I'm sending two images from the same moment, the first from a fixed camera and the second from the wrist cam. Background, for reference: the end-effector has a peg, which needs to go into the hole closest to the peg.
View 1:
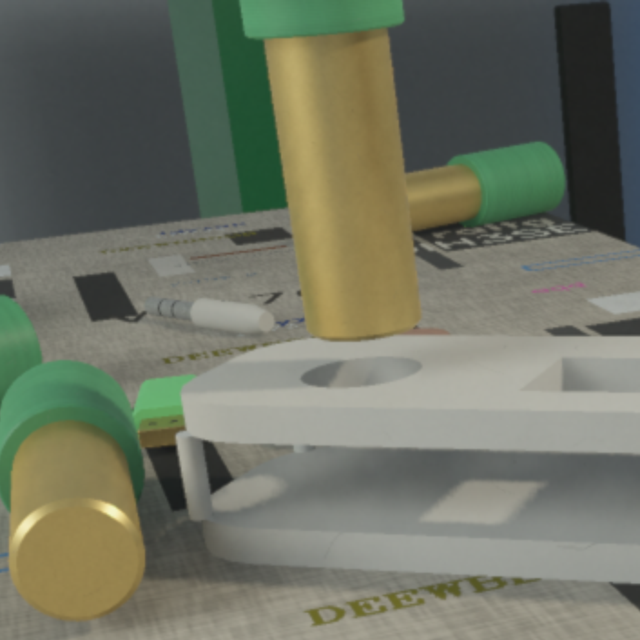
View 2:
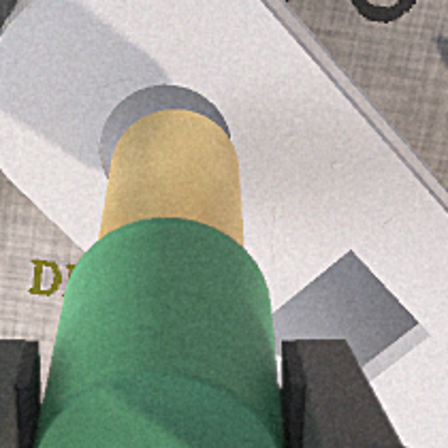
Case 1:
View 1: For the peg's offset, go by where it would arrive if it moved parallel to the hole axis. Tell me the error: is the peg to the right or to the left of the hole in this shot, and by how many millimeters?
To the right, 1.9 millimeters
